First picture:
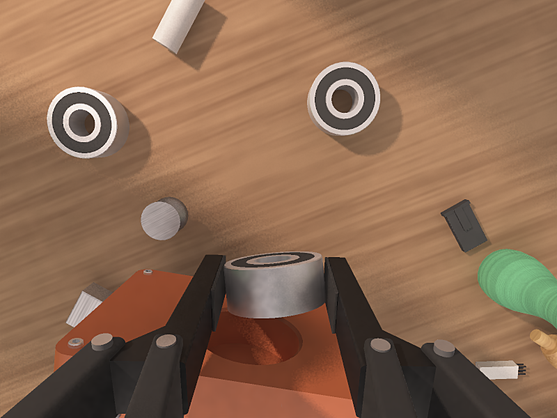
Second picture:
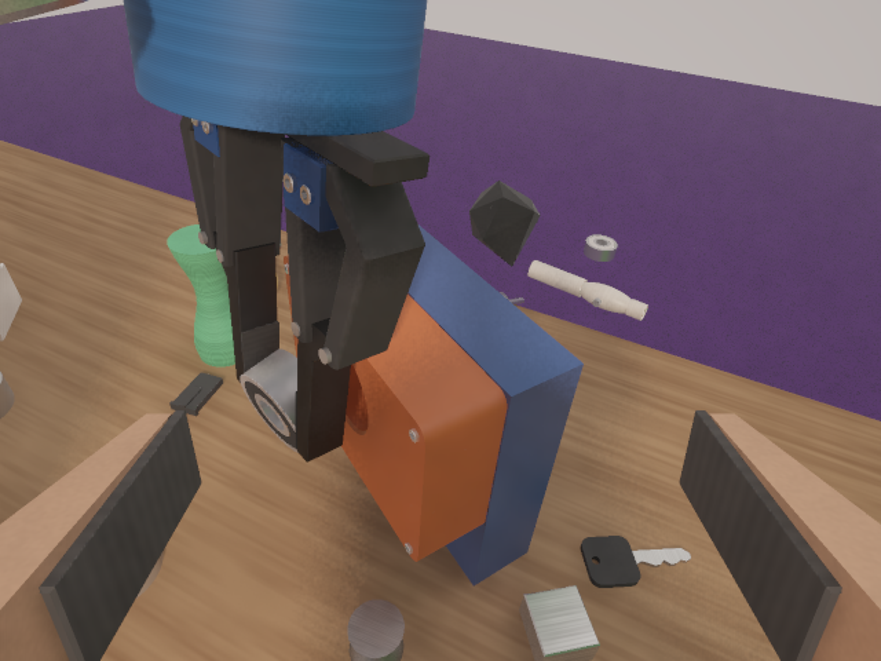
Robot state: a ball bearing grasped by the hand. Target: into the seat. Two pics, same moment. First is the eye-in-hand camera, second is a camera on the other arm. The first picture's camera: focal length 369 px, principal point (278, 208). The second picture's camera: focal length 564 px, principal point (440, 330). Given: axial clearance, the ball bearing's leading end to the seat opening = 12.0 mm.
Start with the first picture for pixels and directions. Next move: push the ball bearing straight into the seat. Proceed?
Not yet. Tilt the ball bearing's back end 15.3° to the right and 8.7° toward the viewer, pivoting on its leading end. Shift the ball bearing 0.84 cm to the left and 0.37 cm toward the viewer. Then push it straight in.
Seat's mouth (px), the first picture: (249, 331)
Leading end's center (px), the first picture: (276, 302)
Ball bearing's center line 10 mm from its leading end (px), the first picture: (274, 276)
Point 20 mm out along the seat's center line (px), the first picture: (257, 282)
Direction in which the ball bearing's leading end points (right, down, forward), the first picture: [0.09, 1.00, 0.02]
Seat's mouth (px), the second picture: (343, 385)
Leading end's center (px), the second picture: (306, 388)
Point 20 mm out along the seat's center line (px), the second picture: (294, 404)
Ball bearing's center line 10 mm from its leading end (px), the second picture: (286, 404)
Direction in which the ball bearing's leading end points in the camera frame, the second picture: [0.67, -0.55, 0.50]
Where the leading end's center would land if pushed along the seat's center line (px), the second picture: (335, 378)
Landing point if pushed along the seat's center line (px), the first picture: (271, 331)
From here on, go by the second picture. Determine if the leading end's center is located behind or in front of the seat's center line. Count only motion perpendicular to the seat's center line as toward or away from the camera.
Behind
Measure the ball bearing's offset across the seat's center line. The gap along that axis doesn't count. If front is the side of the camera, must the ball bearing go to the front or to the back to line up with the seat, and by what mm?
To the front, 8.3 mm.
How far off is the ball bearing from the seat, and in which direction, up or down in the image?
3.8 mm up
